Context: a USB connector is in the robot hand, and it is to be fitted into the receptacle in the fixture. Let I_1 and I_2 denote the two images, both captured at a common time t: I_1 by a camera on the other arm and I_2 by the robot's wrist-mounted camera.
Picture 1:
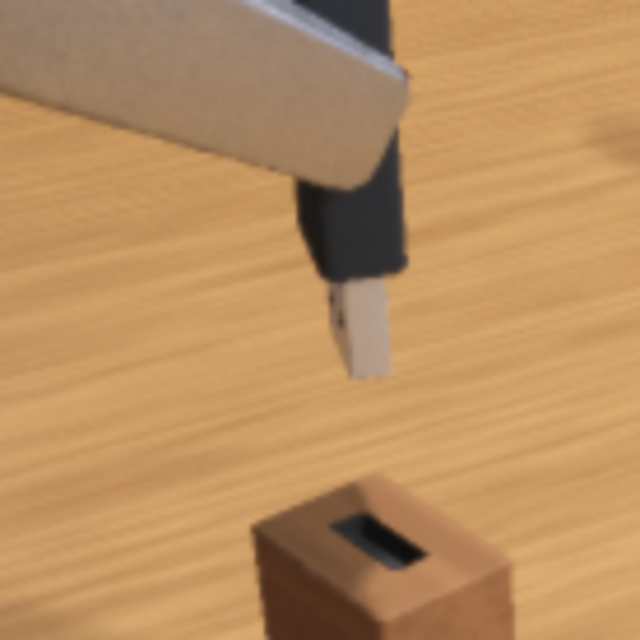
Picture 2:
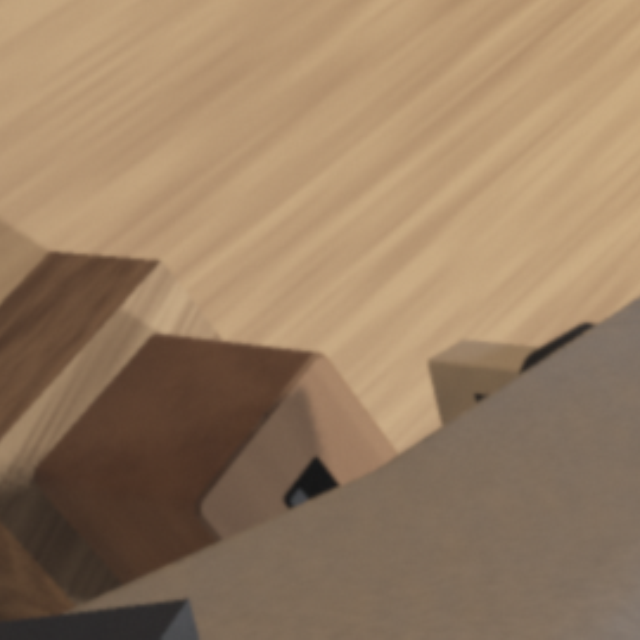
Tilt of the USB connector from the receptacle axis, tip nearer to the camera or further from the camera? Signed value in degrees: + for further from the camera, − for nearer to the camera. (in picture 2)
0
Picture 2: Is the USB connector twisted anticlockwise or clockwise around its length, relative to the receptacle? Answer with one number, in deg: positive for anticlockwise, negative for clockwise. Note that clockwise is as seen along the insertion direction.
-24
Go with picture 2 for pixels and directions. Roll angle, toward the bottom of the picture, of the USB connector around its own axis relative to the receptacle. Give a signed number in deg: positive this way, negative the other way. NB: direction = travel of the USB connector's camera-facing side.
-24
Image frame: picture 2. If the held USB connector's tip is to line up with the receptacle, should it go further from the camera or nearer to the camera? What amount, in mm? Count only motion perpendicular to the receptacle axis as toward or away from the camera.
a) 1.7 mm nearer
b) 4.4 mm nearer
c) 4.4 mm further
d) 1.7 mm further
c
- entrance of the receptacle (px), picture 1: (379, 540)
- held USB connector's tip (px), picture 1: (361, 354)
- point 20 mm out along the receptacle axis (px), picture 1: (363, 375)
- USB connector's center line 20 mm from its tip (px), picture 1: (346, 177)
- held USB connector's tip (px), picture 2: (460, 418)
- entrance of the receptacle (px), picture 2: (336, 524)
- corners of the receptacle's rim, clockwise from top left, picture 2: (316, 453), (389, 548), (356, 594), (280, 499)
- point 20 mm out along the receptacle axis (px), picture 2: (503, 557)
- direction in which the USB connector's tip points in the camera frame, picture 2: [-0.79, 0.01, 0.61]
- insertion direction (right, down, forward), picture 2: [-0.78, 0.00, 0.62]
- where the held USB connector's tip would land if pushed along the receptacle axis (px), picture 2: (321, 399)
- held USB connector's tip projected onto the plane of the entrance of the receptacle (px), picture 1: (373, 488)
